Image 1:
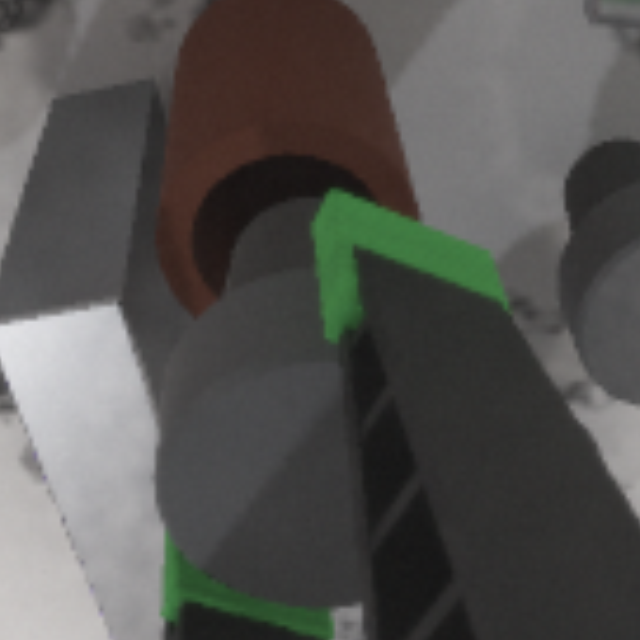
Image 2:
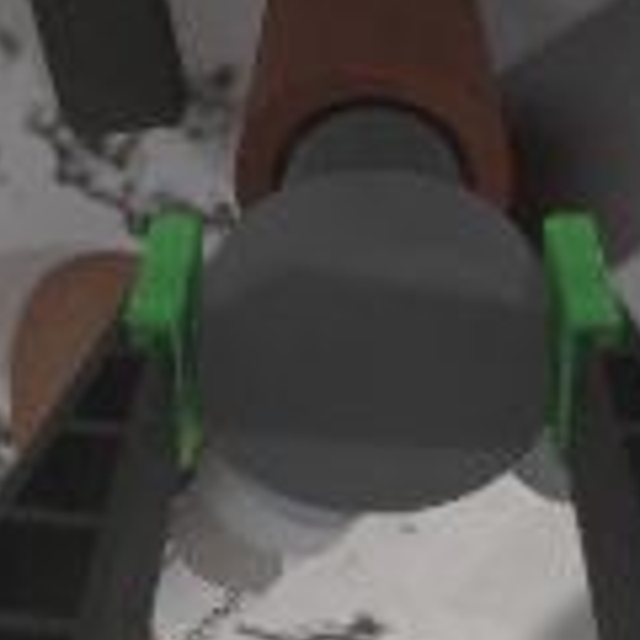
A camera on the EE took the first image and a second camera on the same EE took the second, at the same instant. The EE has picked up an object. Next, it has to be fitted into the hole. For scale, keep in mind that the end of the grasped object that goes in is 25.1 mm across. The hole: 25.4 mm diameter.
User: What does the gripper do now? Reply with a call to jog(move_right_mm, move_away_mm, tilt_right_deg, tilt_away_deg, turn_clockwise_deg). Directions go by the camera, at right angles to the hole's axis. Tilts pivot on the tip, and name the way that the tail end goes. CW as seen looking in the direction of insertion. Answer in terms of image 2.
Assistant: jog(-0.1, 2.9, 0, 0, 0)
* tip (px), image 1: [311, 266]
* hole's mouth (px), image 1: [289, 242]
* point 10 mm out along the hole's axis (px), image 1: [292, 284]
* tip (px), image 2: [373, 180]
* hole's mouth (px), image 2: [372, 184]
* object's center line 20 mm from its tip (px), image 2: [373, 269]
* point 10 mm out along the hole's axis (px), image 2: [372, 225]
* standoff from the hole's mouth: 3.9 mm
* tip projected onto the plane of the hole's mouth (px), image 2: [373, 164]
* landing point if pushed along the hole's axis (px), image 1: [309, 250]
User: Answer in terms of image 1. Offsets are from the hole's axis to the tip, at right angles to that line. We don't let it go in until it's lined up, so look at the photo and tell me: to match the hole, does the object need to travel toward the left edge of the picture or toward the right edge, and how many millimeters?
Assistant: Toward the left edge, 2.5 mm
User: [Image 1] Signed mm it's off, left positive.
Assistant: -2.5 mm
